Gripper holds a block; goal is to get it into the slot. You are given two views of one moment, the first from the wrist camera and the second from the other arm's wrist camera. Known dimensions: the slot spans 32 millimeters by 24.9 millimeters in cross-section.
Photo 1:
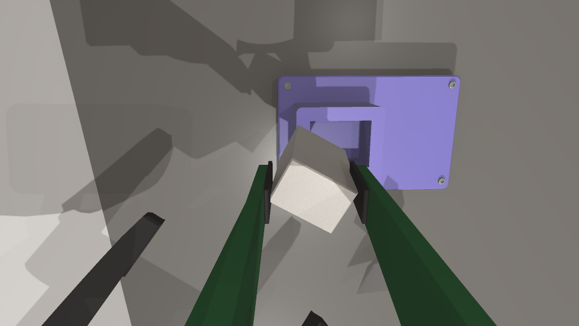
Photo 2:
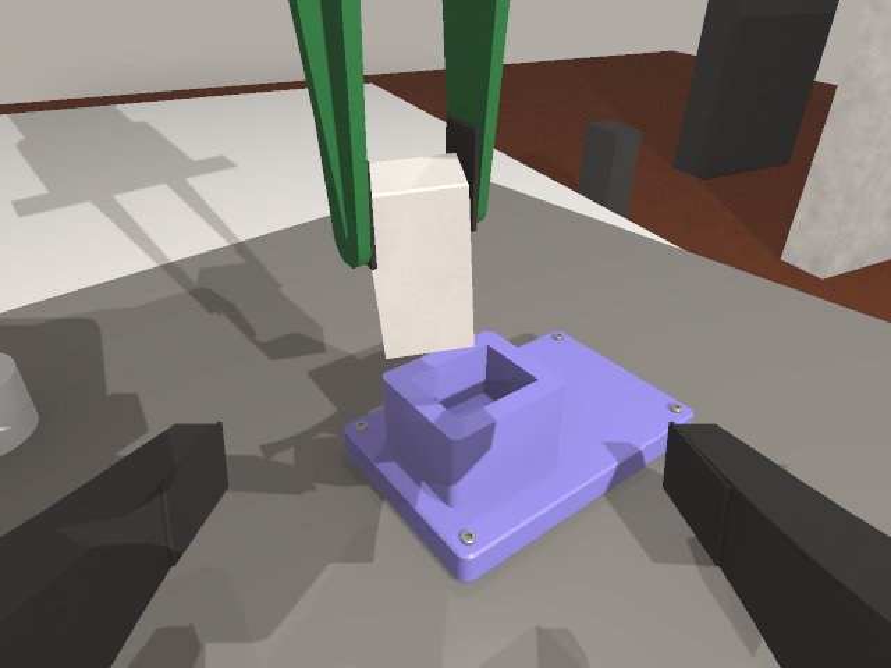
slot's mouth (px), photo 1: [340, 144]
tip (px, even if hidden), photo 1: [312, 153]
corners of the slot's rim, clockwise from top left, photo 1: [309, 121], [371, 120], [368, 167], [309, 168]
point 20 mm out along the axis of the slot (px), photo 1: [348, 153]
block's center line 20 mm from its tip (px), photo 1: [312, 167]
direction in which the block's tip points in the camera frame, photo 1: [0.06, -0.32, 0.95]
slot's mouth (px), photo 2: [474, 378]
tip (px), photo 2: [426, 334]
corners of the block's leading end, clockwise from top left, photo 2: [383, 322], [461, 311], [472, 346], [387, 359]
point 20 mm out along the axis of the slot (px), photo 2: [476, 324]
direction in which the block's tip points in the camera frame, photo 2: [0.05, 0.76, 0.65]
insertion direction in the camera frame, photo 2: [-0.01, 0.84, 0.54]
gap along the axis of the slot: 23 mm
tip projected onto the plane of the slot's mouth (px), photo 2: [426, 397]
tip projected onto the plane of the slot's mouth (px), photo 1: [306, 143]
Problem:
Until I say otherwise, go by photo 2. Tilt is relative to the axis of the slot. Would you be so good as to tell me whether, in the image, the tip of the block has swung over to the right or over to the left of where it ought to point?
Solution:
It has swung 3.4° over to the right.
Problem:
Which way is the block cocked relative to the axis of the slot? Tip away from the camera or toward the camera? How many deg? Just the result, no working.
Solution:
7.7° away
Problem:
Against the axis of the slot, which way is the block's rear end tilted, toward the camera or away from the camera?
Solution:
toward
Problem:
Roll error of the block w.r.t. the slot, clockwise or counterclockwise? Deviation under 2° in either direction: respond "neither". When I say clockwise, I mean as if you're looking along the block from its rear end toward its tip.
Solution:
clockwise
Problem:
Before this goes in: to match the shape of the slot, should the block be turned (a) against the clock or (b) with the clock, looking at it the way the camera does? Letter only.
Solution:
a
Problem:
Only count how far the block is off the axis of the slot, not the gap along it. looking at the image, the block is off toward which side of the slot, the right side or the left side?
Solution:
the left side
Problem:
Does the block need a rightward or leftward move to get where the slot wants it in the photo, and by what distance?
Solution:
Rightward, 14 mm
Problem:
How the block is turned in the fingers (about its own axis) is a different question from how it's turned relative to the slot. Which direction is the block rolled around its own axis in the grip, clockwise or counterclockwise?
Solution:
clockwise
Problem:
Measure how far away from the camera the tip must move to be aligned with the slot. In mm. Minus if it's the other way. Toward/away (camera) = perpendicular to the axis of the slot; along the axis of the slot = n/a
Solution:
10
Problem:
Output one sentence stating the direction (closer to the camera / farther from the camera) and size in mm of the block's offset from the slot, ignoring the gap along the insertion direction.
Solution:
The block is 10 mm closer to the camera.
